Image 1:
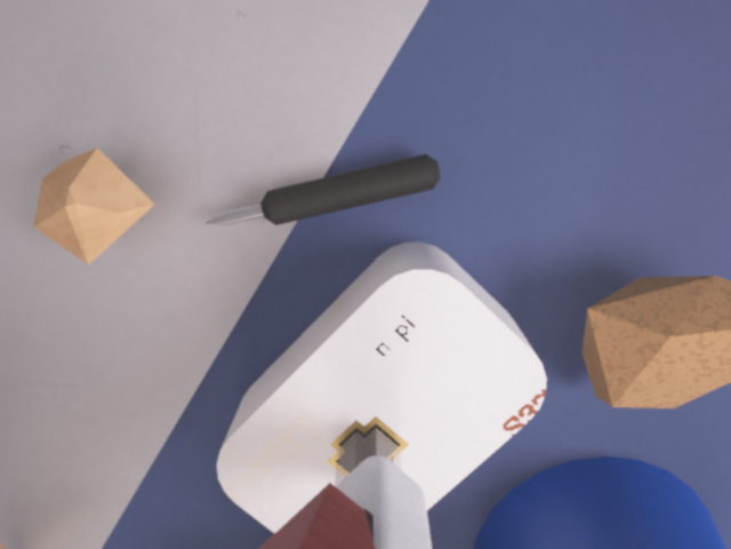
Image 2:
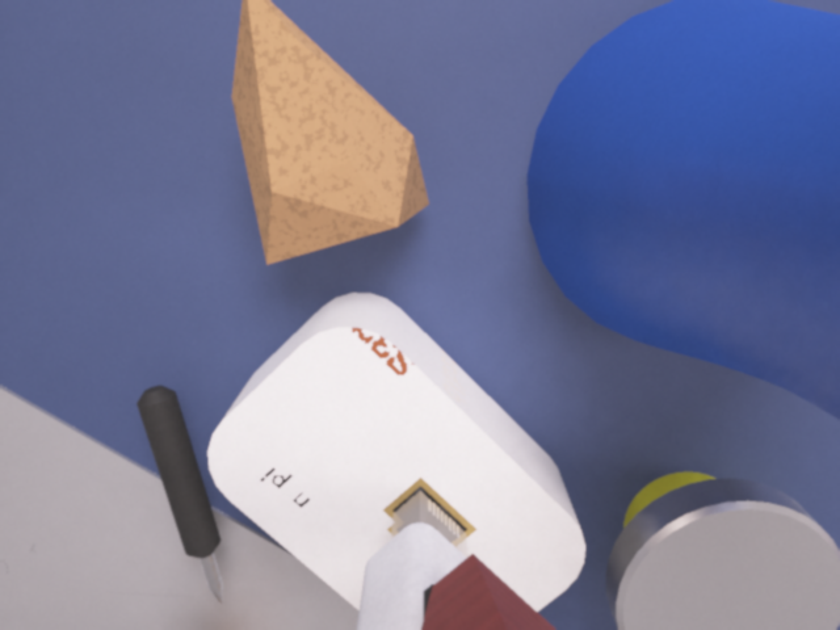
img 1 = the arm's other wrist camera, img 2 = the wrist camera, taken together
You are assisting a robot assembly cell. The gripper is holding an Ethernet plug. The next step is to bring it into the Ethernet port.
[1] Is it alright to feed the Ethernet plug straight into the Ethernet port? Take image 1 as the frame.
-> Yes. It's lined up and straight, so slide it straight in.
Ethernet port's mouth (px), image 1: [367, 453]
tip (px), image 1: [368, 455]
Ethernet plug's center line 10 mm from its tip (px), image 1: [367, 486]
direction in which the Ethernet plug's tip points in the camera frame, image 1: [0.00, -0.28, 0.96]
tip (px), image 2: [429, 522]
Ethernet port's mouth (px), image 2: [430, 519]
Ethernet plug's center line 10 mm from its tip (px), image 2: [430, 557]
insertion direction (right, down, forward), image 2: [0.00, -0.28, 0.96]
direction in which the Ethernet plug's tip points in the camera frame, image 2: [0.00, -0.28, 0.96]
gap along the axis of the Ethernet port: 1.0 mm
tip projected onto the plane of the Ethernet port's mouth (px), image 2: [429, 519]
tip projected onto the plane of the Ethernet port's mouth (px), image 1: [368, 452]
